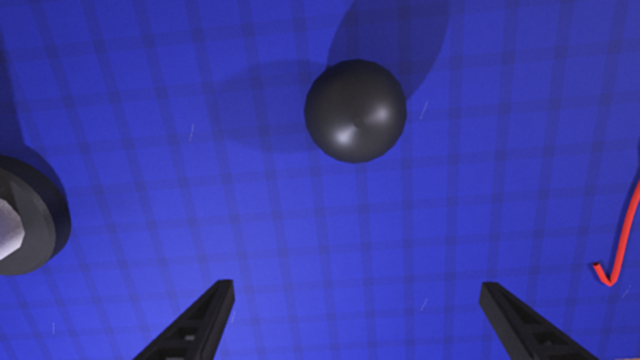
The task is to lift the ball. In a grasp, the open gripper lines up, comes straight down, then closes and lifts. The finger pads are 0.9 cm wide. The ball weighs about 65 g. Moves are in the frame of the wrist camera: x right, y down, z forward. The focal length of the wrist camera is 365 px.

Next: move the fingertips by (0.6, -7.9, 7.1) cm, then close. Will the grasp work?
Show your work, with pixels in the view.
Open fingertips: (273, 113) and (434, 112)
Their height above the table: 3.7 cm
Way in: clear.
The fingers overlap it by 2.2 cm from their tips.
Width at the pads: 5.6 cm
Once gripped, the pads press on it about 10° from head-on.
Weight: about 65 g
Center of mass: (355, 112), 0.1 cm horizontally from the middle of where it's gripped
The pads can hold that.
Answer: Yes.
